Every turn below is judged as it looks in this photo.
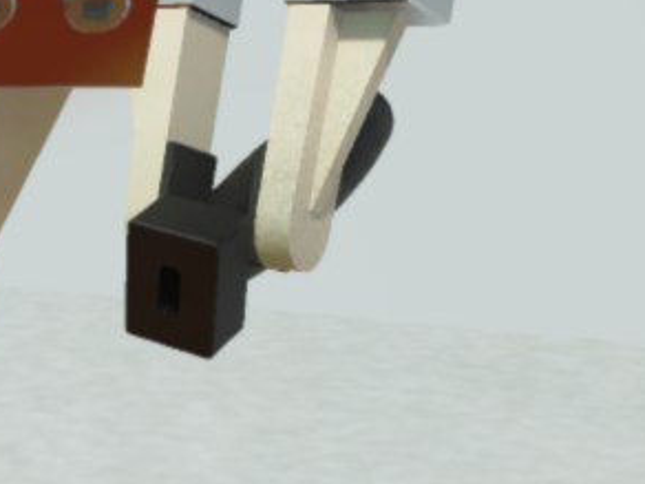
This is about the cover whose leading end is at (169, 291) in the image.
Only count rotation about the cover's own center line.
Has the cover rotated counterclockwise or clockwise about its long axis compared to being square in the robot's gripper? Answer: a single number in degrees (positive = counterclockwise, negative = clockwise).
-11
